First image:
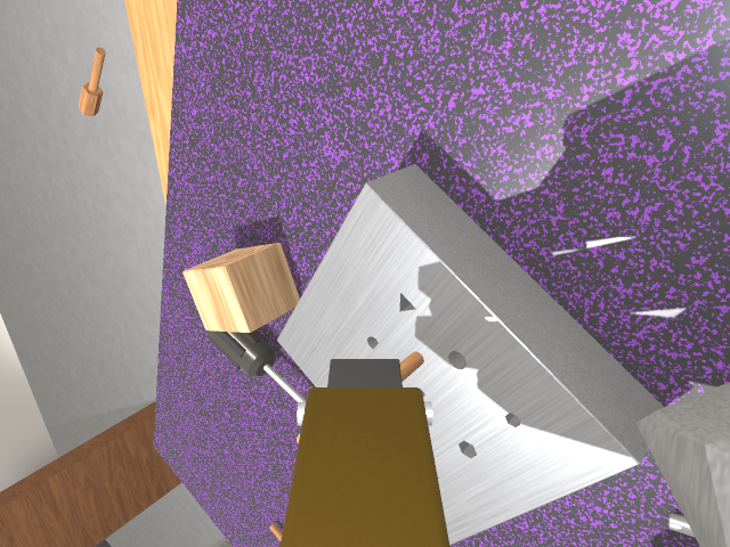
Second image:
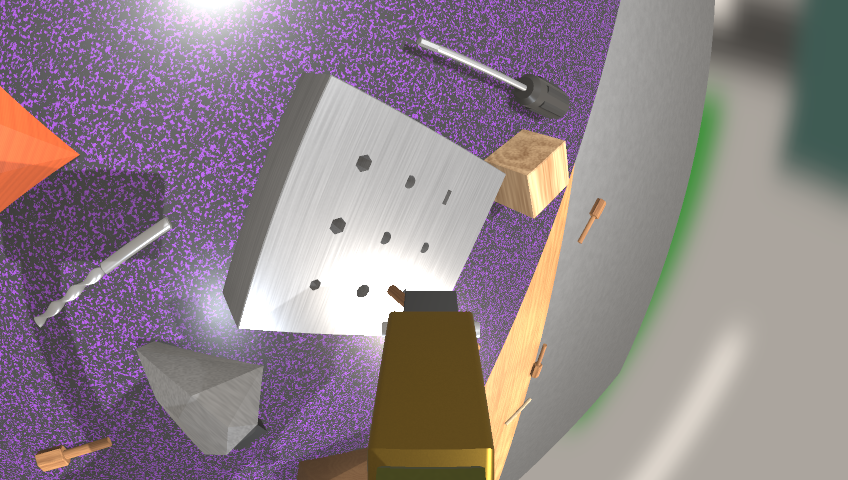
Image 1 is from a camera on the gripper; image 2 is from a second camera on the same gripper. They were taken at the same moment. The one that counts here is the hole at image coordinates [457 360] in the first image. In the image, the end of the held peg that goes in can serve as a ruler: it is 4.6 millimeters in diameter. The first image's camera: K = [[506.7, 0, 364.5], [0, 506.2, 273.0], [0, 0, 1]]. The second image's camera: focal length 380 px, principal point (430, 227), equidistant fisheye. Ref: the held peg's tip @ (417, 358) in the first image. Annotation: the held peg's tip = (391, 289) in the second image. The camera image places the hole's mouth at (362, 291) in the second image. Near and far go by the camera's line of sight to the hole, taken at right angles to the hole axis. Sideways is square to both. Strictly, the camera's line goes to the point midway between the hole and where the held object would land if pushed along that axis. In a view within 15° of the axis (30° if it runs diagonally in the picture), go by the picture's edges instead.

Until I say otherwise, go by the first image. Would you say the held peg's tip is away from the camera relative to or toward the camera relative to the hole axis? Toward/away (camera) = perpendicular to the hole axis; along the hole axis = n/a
away
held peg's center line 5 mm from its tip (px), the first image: (408, 366)
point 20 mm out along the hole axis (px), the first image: (420, 395)
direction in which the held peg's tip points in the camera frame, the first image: [0.63, -0.36, 0.68]
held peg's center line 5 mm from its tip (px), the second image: (398, 295)
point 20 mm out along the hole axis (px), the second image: (390, 316)
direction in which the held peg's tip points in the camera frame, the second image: [-0.63, -0.37, 0.68]
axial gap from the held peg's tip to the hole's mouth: 6.7 mm
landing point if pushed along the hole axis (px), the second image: (382, 282)
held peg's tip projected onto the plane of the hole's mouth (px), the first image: (429, 348)
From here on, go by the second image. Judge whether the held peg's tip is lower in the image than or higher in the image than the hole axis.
higher
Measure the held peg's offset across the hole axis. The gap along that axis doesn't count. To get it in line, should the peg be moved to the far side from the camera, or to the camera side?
To the camera side, 5.3 mm.
